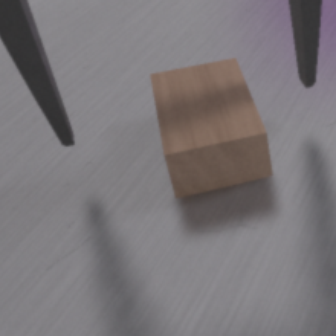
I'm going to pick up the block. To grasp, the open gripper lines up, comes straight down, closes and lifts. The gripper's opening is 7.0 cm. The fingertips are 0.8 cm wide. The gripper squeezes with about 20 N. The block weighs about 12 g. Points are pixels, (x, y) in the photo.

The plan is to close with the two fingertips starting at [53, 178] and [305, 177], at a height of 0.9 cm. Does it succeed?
No.
